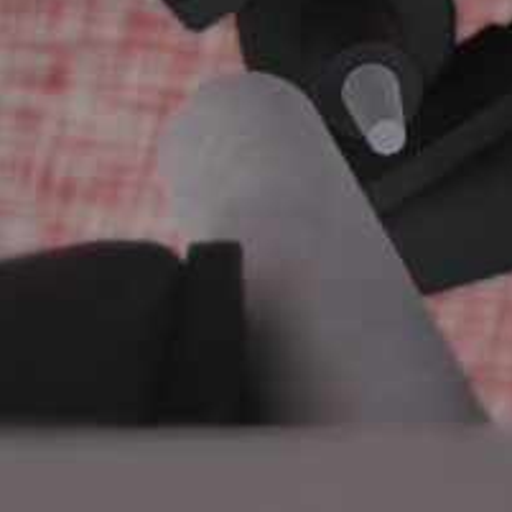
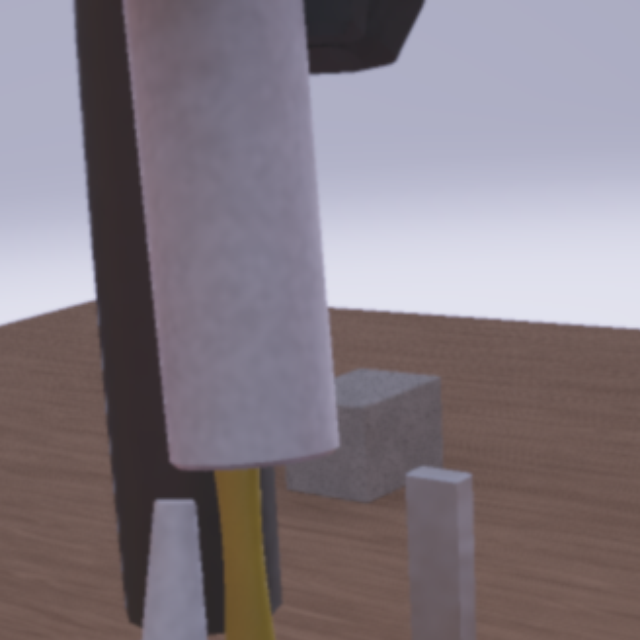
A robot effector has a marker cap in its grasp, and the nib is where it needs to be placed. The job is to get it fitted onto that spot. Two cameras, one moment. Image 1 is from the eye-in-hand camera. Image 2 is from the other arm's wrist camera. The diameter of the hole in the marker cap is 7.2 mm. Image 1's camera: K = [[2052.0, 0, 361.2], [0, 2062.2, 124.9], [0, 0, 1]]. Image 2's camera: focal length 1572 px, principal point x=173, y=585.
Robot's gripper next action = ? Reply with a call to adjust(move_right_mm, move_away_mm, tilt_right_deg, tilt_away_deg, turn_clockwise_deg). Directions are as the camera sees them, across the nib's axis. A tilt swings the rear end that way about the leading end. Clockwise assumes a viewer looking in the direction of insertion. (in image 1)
adjust(7.7, 2.3, -6, -4, 0)
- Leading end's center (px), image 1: x=239, y=149
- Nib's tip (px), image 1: x=387, y=137
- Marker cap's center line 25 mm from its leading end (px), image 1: x=351, y=391
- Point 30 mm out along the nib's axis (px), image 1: x=482, y=405
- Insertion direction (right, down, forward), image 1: [-0.12, -0.35, 0.93]
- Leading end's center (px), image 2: x=255, y=458
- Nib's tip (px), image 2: x=175, y=501
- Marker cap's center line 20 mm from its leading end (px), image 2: x=218, y=66
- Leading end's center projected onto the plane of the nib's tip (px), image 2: x=254, y=494
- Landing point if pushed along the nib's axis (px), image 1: x=237, y=136
